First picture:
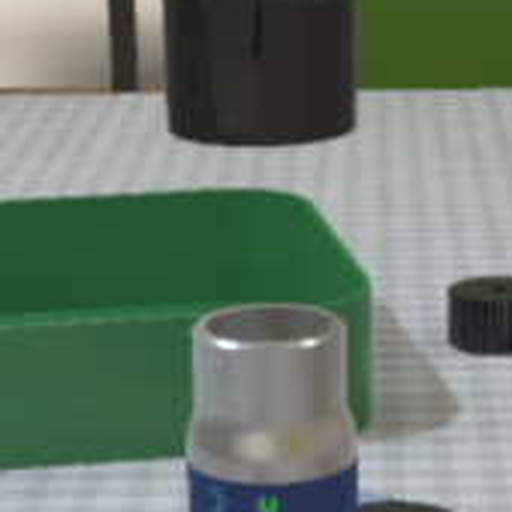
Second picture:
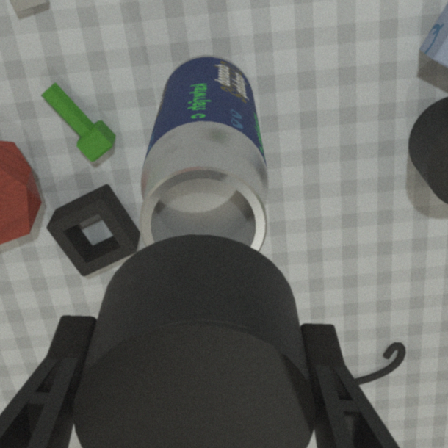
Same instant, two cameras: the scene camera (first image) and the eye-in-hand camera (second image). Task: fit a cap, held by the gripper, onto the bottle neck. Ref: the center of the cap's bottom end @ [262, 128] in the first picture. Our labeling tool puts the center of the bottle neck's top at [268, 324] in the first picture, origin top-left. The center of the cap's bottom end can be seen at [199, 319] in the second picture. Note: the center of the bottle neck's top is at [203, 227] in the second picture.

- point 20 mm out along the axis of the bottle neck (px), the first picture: [266, 225]
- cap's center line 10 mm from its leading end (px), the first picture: [260, 75]
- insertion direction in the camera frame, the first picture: [0.02, 0.91, 0.42]
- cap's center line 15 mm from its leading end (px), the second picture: [197, 371]
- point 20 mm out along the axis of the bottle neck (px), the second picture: [201, 269]
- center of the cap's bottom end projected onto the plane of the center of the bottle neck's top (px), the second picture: [203, 226]
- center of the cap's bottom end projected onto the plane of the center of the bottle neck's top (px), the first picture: [267, 324]
